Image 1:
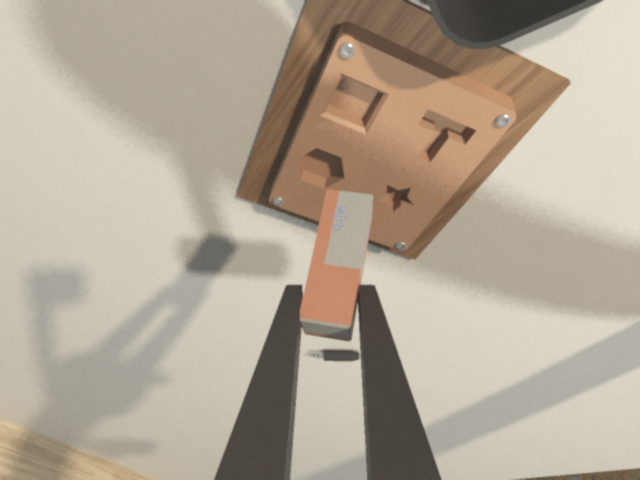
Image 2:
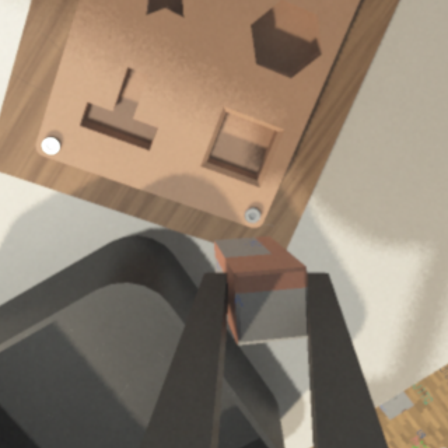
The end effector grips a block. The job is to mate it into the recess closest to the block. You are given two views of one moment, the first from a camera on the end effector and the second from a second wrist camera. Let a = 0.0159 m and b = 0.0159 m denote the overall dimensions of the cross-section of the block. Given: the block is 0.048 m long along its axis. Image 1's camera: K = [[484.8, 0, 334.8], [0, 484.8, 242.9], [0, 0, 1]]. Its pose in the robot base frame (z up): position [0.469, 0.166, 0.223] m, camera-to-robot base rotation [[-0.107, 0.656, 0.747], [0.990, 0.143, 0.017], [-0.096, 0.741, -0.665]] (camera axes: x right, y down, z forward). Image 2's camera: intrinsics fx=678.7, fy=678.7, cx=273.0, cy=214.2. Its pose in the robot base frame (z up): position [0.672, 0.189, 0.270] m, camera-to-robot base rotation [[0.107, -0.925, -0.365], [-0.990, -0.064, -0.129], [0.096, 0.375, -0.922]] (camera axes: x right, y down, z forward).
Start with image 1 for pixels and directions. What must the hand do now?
Swing the block's tail end 4° right and 16° to the near side, pivoting on its leading end. Roll it 23° clockwise, as seen from its tail end. Move the block 3.4 mm left and 11.1 mm to the far side. Then slide it straight in.
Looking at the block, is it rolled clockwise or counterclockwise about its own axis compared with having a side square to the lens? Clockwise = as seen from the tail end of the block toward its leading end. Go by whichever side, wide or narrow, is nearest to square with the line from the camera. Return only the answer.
Counterclockwise
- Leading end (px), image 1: (350, 202)
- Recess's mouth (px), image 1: (353, 105)
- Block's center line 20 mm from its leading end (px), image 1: (340, 252)
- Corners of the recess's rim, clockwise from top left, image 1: (341, 77), (383, 95), (364, 130), (324, 114)
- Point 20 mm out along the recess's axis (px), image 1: (350, 129)
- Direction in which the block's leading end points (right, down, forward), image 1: [0.18, -0.88, 0.44]
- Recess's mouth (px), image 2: (242, 148)
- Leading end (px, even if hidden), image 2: (243, 265)
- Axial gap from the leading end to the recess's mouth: 79.6 mm
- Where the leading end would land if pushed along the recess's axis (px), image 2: (232, 175)
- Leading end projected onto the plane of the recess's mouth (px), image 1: (363, 85)
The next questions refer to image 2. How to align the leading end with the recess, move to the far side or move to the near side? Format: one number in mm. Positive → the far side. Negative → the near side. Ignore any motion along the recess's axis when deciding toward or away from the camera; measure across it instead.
-10.2
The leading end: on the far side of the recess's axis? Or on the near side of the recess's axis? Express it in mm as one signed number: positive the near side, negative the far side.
-10.2
